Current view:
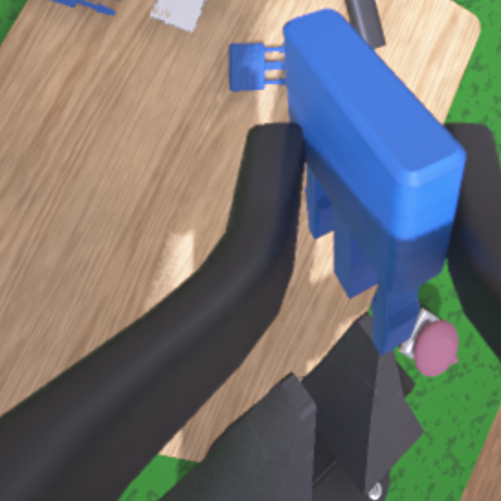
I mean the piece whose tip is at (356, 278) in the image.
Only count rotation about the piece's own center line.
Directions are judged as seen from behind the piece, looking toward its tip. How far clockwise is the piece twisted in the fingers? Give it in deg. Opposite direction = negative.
-30
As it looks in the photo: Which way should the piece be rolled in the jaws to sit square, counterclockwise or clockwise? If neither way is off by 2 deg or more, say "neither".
Clockwise
